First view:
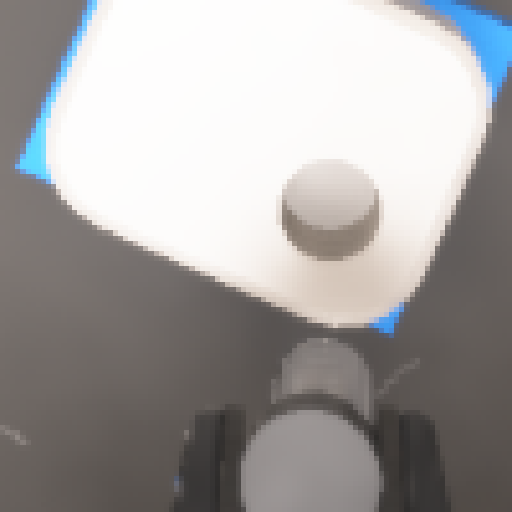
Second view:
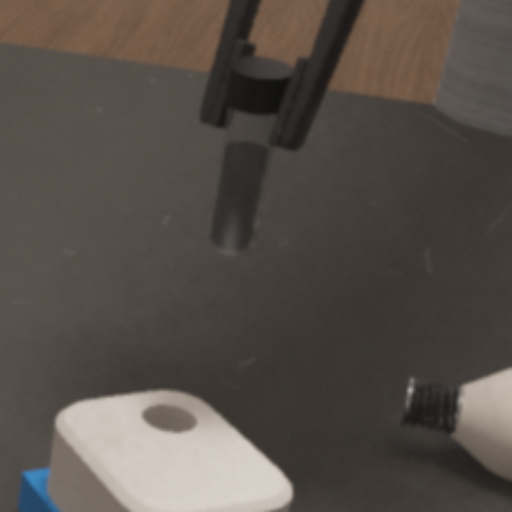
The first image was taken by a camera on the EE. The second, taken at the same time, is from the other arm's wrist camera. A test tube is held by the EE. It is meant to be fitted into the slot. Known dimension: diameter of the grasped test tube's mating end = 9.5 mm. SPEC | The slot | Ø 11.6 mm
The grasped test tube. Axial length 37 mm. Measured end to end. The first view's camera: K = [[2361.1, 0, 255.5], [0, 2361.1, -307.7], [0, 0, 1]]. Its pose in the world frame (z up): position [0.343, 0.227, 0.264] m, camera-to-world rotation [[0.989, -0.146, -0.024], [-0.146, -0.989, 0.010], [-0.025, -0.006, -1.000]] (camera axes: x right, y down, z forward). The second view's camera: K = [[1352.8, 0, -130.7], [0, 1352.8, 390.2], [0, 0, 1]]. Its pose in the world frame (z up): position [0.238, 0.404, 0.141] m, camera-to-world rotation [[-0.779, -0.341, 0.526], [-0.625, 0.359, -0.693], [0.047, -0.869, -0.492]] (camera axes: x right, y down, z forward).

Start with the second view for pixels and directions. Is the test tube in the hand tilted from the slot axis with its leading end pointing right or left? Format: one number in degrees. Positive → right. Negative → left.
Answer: 0.6

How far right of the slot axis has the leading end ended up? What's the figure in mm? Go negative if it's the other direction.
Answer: 5.4

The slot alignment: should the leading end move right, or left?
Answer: left

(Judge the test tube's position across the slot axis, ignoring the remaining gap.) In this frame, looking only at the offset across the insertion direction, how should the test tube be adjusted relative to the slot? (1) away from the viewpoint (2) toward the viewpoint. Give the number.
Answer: 2

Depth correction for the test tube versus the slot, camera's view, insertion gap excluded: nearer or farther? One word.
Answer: nearer

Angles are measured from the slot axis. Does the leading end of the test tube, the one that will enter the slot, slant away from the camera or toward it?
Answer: away

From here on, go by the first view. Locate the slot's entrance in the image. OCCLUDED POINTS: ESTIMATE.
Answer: x=330, y=209

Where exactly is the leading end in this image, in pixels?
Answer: x=324, y=387

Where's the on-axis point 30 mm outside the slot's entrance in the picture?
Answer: x=331, y=273

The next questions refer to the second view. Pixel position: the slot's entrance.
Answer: x=169, y=418

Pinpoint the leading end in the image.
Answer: x=229, y=245

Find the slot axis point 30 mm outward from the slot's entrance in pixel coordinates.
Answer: x=193, y=288

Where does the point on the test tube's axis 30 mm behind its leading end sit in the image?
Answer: x=255, y=102

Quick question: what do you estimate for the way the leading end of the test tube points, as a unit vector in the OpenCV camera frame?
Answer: [-0.01, 0.83, 0.56]

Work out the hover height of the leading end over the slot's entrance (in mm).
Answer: 37.0 mm

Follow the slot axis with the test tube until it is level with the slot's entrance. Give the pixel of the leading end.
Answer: x=198, y=406

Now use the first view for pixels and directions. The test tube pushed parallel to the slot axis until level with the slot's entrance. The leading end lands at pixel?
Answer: x=322, y=292
